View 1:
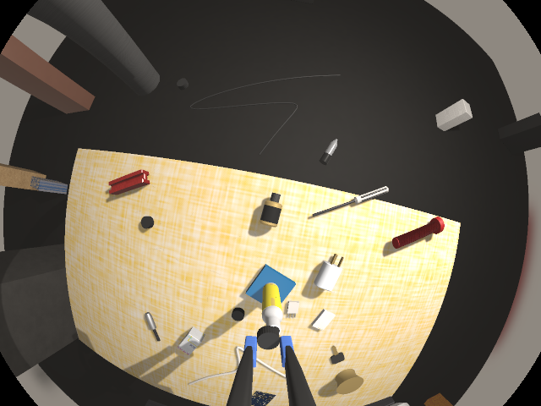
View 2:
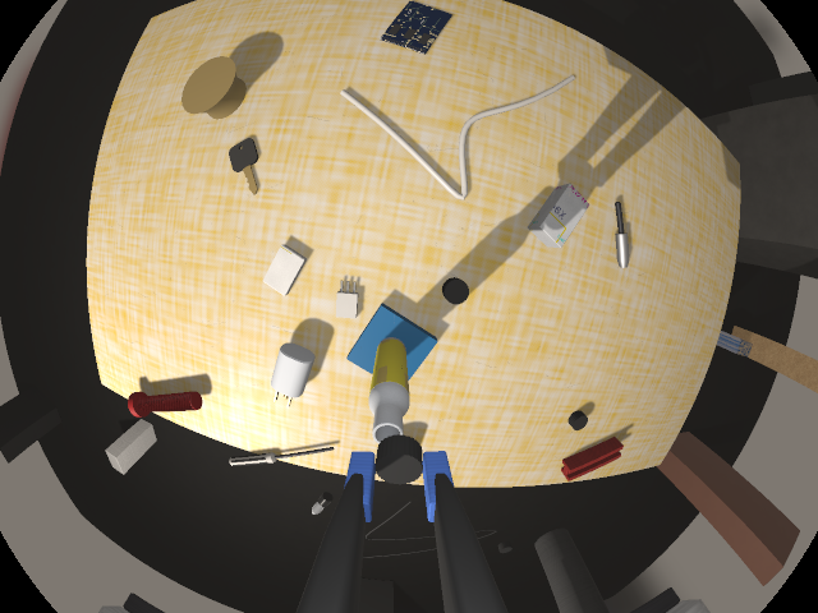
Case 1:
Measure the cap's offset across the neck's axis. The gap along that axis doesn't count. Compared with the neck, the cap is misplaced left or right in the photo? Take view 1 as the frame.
Left
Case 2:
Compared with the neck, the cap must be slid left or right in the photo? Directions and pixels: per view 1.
Right
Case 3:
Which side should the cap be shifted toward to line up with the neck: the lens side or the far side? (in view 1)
the far side
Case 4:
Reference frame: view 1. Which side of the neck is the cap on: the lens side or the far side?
the lens side
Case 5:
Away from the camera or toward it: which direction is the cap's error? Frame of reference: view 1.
Toward the camera.
